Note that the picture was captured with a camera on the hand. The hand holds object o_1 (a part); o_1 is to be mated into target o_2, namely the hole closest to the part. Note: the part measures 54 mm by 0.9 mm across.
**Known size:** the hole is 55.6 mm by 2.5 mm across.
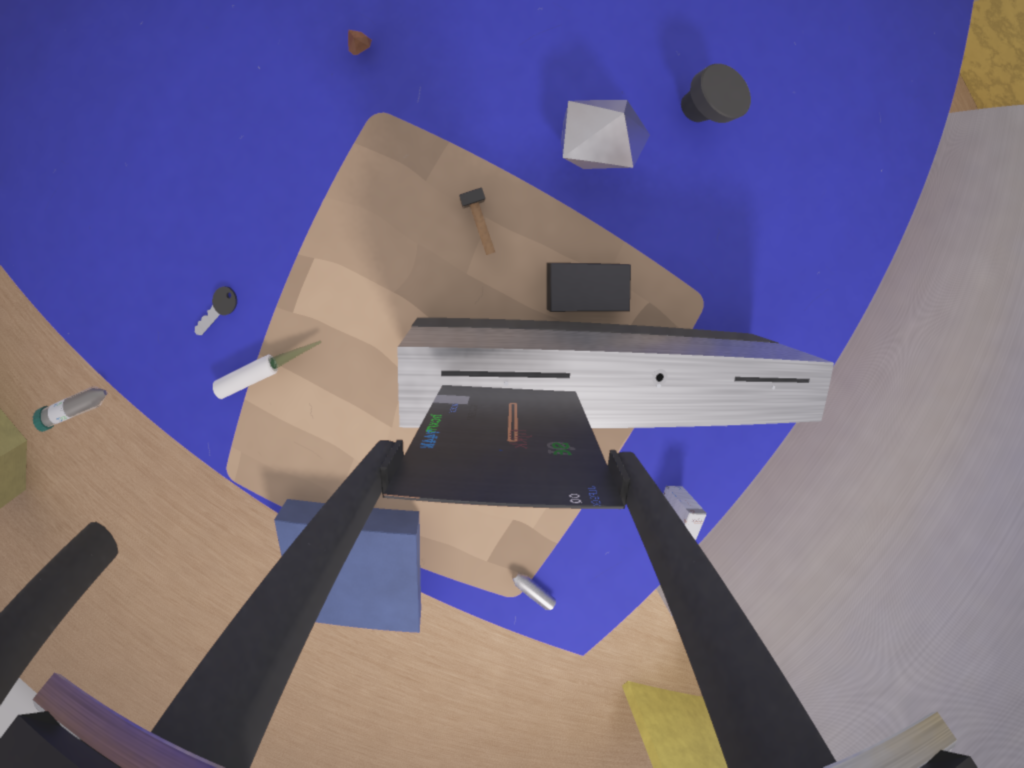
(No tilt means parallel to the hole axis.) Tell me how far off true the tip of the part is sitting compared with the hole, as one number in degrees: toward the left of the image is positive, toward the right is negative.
-6°
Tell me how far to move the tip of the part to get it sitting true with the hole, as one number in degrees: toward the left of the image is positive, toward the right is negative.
6°
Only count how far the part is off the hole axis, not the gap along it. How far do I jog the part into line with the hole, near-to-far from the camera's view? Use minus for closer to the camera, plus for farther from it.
-2.7 mm
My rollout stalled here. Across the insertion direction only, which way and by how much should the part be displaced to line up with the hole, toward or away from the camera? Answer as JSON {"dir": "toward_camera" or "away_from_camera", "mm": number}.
{"dir": "toward_camera", "mm": 2.7}
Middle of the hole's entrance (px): [506, 374]
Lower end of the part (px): [509, 389]
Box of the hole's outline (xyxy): [440, 370, 570, 378]
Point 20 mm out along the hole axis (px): [511, 388]
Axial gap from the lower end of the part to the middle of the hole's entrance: 11.6 mm
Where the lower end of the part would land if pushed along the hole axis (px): [506, 381]
